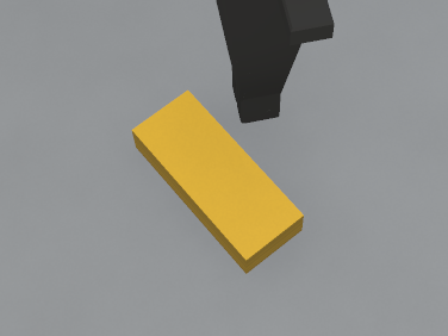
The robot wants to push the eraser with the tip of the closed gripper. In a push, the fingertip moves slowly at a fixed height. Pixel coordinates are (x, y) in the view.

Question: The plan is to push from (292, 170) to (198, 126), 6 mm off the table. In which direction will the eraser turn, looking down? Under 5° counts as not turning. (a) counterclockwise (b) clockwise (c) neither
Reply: a

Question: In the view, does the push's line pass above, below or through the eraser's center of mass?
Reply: Above it

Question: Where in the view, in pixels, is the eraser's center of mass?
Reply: (216, 179)

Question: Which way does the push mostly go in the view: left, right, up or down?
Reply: left
